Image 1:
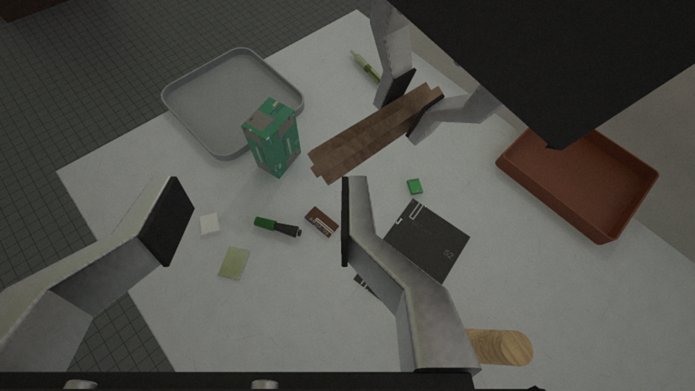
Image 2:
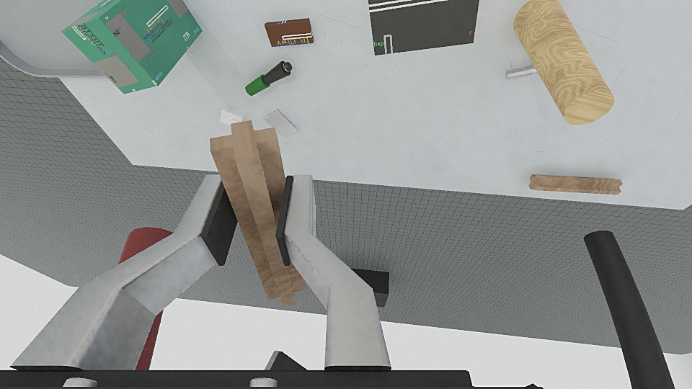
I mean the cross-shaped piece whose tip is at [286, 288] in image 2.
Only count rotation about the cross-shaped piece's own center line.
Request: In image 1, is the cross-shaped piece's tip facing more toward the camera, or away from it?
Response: toward

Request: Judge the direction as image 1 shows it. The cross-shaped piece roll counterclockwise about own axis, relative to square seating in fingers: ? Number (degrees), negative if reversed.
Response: -18.6

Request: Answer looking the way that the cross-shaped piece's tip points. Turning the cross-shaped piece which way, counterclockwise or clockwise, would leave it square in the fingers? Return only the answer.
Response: clockwise
